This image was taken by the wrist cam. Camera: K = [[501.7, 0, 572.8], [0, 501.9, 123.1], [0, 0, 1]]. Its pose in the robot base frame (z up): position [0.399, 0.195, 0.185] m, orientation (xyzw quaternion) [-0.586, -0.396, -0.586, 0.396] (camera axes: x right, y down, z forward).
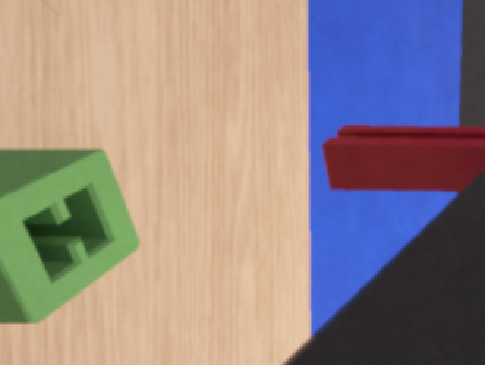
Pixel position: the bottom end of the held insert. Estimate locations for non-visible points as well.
(336, 156)
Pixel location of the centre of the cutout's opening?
(72, 230)
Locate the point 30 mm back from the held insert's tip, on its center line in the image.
(463, 158)
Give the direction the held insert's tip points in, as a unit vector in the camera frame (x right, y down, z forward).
[-1.00, -0.01, 0.00]
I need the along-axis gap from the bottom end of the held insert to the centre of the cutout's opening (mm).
40 mm
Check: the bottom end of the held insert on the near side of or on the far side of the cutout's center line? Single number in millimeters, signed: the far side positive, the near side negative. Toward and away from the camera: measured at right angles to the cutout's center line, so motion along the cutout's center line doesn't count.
+20
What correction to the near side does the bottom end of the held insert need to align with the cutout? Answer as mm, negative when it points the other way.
+20
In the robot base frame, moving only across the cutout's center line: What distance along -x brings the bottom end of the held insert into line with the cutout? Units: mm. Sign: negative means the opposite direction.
-4
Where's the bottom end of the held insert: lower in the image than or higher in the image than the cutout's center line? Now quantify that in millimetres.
higher, 16 mm
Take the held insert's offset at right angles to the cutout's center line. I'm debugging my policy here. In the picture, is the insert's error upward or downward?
Upward
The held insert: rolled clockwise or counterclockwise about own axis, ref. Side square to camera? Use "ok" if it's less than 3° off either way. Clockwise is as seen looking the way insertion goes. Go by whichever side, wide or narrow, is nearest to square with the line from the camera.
counterclockwise
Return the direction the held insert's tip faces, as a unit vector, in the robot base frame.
[-0.01, 0.01, -1.00]
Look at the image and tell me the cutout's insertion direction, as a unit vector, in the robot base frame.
[0.00, 0.00, -1.00]
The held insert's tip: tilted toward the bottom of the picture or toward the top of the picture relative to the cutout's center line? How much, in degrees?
up, 1°
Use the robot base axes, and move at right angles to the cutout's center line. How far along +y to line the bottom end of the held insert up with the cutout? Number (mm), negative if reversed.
-25
